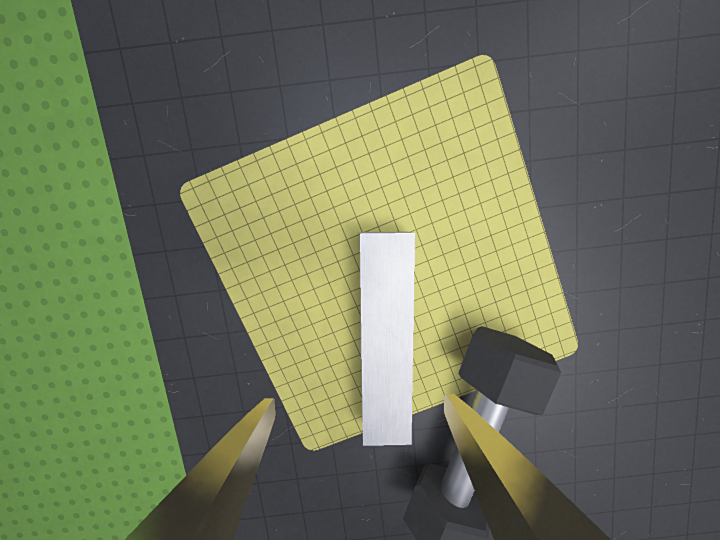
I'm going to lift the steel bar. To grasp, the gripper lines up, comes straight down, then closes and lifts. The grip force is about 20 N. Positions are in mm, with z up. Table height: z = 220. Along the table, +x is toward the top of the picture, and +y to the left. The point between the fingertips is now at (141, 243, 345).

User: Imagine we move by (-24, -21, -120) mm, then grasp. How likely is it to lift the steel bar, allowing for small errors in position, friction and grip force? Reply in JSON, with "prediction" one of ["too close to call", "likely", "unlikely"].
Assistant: {"prediction": "too close to call"}

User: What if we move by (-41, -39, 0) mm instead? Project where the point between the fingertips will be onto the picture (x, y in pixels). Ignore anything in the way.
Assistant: (445, 486)

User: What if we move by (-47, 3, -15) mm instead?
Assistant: (354, 469)

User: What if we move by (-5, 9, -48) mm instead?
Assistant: (344, 362)

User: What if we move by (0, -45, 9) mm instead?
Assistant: (471, 418)

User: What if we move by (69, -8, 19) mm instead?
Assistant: (386, 248)

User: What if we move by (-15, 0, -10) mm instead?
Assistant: (359, 420)

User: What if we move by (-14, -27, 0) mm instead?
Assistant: (421, 433)
